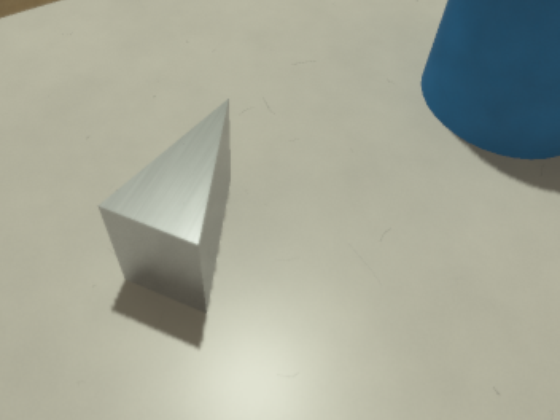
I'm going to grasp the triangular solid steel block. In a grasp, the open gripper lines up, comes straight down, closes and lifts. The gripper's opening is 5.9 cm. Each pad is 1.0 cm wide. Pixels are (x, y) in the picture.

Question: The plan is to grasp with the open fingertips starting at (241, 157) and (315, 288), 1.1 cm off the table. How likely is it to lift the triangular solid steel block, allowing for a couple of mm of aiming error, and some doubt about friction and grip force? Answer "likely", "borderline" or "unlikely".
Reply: unlikely
